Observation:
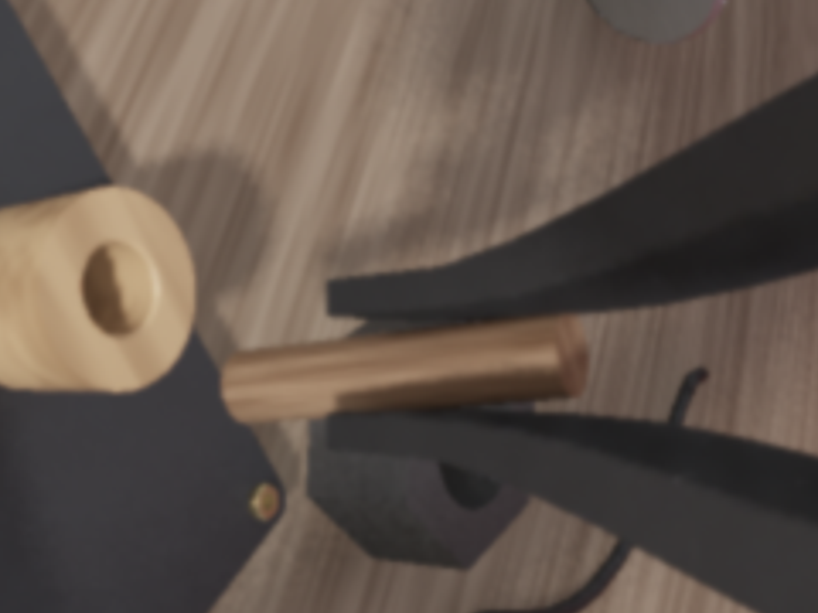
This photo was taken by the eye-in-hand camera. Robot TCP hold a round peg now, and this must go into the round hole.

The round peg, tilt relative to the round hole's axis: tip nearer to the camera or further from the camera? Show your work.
If it were straight, the round peg would be seen about 46° from end-on
It's seen about 52° from end-on
Its rear end leans 52 - 46 = 6° further from the camera, so its tip points nearer to the camera
So: nearer
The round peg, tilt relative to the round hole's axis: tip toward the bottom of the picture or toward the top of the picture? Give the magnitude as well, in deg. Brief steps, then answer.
Tip at [245, 386]
30 mm back along its center line: [500, 361]
If it were straight, that would be at [487, 389]
The difference has a component of 26.4 px toward the top of the picture
At about 11.03 px/mm, that's 26.4 / 11.03 = 2.4 mm
Its rear end leans asin(2.4 / 30) = 5° that way, so its tip points toward the bottom of the picture
So: down, 5°
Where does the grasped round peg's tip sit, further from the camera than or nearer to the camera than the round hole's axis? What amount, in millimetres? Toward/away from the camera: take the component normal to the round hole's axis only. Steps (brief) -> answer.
Tip at [245, 386], round hole at [121, 288]
Gap along the axis ≈ 10.5 mm
Pushed straight in, it lands at [178, 385]
Its miss has a component of 54.4 px further from the camera
Scale that way ≈ 6.76 px/mm
Offset = 54.4 / 6.76 = 8.0 mm
So: further, 8.0 mm
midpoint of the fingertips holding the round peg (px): [385, 364]
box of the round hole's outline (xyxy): [84, 241, 156, 336]
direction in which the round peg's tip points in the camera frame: [-0.77, 0.08, 0.64]
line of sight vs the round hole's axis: 40°
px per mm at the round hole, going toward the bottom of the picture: 9.2
